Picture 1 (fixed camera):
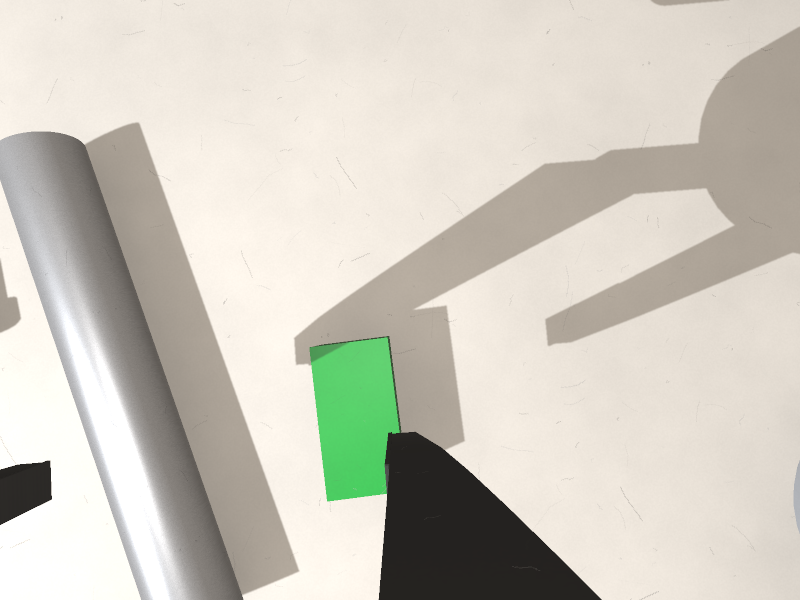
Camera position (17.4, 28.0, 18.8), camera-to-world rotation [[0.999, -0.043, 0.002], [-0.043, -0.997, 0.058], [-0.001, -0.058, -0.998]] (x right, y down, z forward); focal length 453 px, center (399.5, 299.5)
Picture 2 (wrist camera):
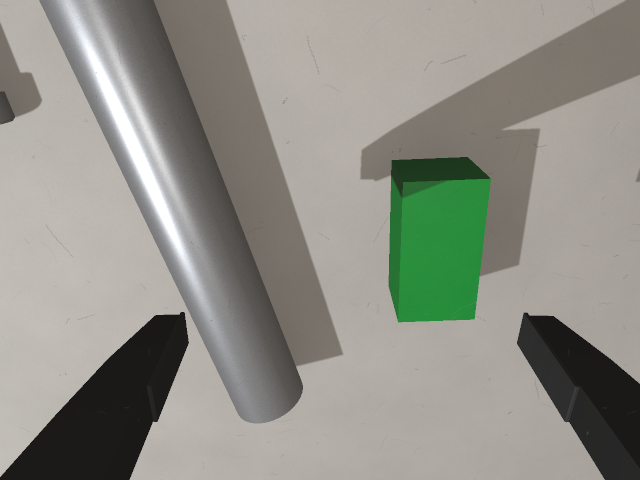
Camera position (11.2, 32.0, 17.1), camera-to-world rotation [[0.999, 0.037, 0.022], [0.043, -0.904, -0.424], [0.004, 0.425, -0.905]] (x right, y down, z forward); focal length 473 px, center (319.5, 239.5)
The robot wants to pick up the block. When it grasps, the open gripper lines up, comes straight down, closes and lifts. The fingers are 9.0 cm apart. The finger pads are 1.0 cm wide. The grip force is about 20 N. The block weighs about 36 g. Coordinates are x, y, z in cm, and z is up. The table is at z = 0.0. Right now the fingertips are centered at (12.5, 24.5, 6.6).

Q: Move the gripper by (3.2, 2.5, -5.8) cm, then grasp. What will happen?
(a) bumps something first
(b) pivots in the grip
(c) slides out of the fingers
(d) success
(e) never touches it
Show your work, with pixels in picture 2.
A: Open fingertips: (310, 177) and (559, 178)
Their height above the table: 0.7 cm
Way in: clear.
The fingers overlap it by 1.9 cm from their tips.
Width at the pads: 2.8 cm
Once gripped, the pads press on it head-on.
Weight: about 36 g
Center of mass: (432, 239), 2.3 cm horizontally from the middle of where it's gripped
The pads can hold that.
Answer: d

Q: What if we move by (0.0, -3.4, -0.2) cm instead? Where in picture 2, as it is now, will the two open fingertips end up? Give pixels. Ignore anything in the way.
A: (196, 415) and (493, 415)

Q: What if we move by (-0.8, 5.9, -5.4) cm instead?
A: (190, 75) and (471, 76)

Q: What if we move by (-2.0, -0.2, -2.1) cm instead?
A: (140, 289) and (429, 290)

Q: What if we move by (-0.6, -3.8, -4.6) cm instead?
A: (207, 337) and (436, 337)

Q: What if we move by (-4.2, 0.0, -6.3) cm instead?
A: (118, 227) and (350, 228)

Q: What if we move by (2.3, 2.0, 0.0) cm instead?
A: (271, 264) and (625, 265)

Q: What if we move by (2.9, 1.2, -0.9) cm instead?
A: (297, 276) and (619, 277)
